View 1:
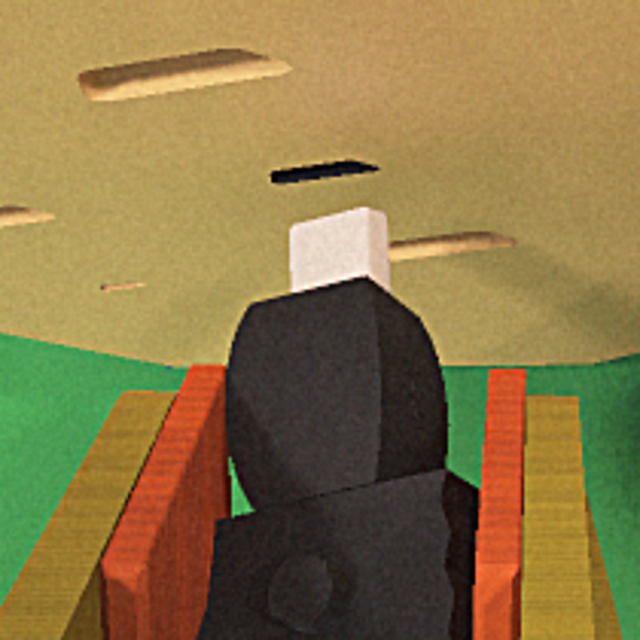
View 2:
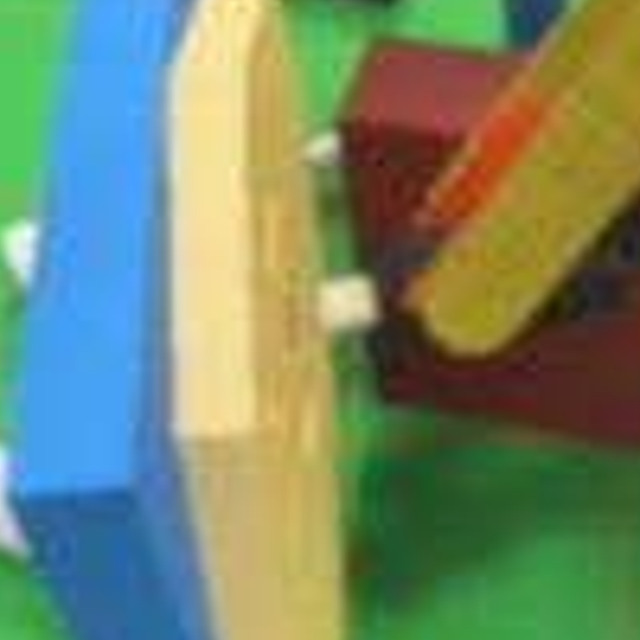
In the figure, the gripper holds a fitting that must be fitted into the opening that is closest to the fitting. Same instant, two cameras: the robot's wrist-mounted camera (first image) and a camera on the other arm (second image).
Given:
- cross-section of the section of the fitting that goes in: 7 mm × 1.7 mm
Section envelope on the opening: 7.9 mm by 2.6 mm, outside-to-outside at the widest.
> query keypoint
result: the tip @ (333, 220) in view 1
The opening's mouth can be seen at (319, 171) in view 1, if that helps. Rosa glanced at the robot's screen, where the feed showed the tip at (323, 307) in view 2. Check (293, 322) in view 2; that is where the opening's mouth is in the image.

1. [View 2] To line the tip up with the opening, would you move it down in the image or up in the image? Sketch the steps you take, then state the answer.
Tip at (323, 307), opening at (293, 322)
Gap along the axis ≈ 3.9 mm
Pushed straight in, it lands at (292, 310)
Its miss has a component of 12.6 px up in the image
Scale that way ≈ 8.16 px/mm
Offset = 12.6 / 8.16 = 1.5 mm
Final answer: down

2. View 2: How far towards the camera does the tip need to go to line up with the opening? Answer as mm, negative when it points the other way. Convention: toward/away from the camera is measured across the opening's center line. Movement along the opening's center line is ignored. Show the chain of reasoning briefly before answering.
View 2: tip at (323, 307), opening at (293, 322)
View 1: tip at (333, 220), opening at (319, 171)
Let g be the gap along the axis, d the offset away from view 2's camera, and s the offset downward in view 2
s ≈ -1.5 mm
In view 2 it looks 3.9 mm out along the axis: 0.99 g + 0.1 d = 3.9
In view 1 it looks 1.0 mm across the axis (right is positive): 0.93 d - 0.36 s = 1.0
Solving: g = 3.9 mm, d = 0.5 mm
Final answer: 0.5

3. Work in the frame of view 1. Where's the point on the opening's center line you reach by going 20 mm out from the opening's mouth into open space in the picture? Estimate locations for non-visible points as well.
(306, 470)

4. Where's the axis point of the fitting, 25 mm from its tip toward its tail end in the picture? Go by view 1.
(346, 600)

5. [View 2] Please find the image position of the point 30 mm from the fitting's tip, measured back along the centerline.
(563, 252)

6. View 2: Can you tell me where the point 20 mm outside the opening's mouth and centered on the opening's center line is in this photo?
(456, 309)

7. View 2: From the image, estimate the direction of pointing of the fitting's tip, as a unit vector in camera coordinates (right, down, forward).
[-0.97, 0.23, -0.04]

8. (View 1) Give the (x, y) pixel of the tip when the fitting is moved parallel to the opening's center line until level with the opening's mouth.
(335, 165)

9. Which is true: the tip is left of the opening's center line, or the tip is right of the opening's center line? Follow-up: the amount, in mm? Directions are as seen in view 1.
right, 1.0 mm

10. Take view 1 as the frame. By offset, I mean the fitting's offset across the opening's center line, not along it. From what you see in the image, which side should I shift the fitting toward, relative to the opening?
The left
